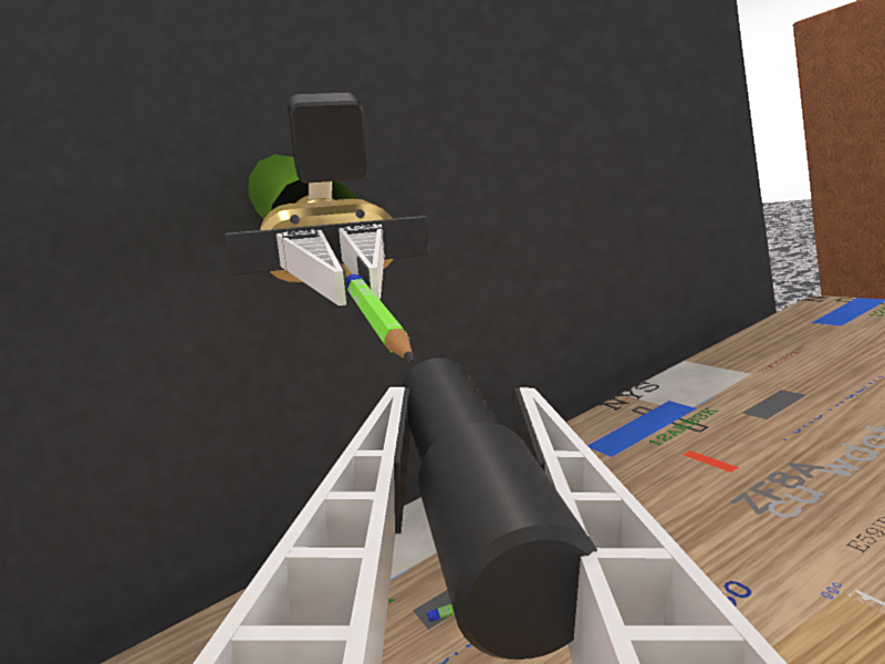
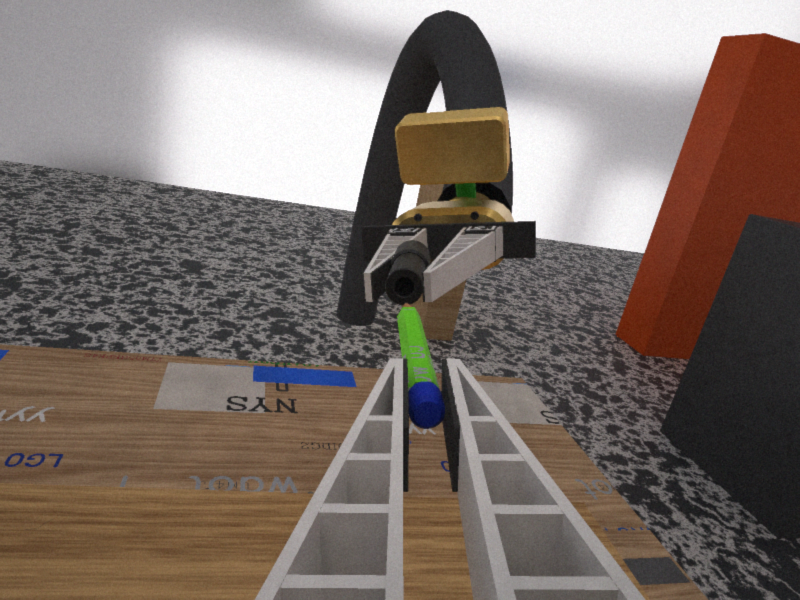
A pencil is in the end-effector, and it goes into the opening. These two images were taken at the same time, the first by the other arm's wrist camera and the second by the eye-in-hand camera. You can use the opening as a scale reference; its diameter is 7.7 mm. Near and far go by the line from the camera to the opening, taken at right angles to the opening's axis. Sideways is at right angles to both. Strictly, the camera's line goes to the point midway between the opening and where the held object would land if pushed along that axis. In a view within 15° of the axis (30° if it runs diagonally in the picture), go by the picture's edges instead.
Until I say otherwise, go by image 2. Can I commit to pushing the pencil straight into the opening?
Not yet. Swing the pencil's back end 6 degrees left, pivoting on its leading end. Shift the pencil 2 mm left and 1 mm up in the image. Then push it straight in.
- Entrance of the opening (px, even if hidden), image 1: (436, 391)
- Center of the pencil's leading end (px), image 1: (412, 361)
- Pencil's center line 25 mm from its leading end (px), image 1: (389, 331)
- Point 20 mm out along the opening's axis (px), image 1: (421, 360)
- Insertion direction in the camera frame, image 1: [0.19, 0.28, -0.94]
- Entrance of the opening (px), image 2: (404, 287)
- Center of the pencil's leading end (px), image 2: (405, 303)
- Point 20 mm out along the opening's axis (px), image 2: (400, 300)
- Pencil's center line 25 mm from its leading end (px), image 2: (409, 323)
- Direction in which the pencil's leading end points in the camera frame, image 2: [-0.04, -0.24, 0.97]
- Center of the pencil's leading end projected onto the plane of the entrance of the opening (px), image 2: (409, 288)
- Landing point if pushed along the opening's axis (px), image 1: (426, 395)
